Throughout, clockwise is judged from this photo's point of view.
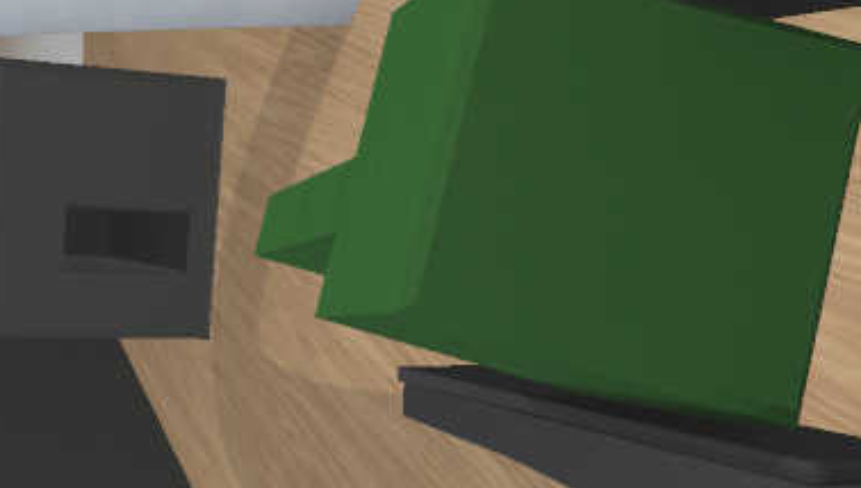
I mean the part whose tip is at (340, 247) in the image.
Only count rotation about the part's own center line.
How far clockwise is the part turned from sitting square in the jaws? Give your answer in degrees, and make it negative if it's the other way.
+14.6
